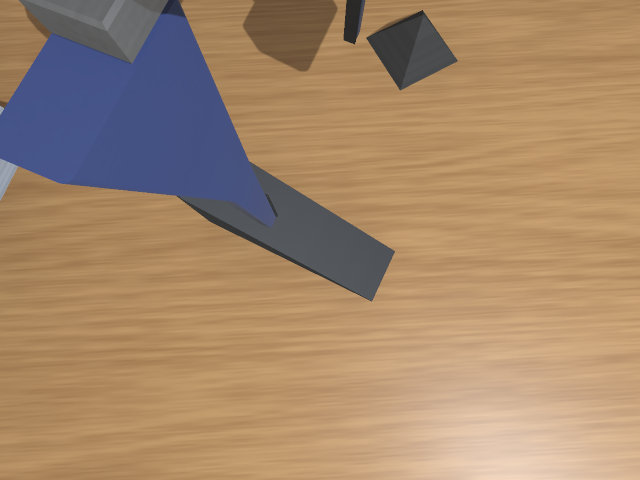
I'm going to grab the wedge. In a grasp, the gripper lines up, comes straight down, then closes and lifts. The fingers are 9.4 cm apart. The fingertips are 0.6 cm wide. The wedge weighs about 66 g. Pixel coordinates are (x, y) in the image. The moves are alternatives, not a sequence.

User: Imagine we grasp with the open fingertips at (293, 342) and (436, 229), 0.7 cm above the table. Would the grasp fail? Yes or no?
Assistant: Yes

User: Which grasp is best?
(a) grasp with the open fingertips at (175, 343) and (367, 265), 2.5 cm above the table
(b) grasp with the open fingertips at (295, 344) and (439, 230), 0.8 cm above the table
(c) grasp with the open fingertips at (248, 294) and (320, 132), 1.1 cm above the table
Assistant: (c)

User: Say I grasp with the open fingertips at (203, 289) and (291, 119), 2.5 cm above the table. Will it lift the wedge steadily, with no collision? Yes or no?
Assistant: Yes

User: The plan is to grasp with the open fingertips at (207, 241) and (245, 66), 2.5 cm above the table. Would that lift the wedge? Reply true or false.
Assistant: false

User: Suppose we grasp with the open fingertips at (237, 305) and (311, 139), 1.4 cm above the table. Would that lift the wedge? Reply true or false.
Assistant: true

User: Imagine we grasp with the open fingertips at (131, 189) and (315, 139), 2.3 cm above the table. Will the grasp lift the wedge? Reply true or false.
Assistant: false
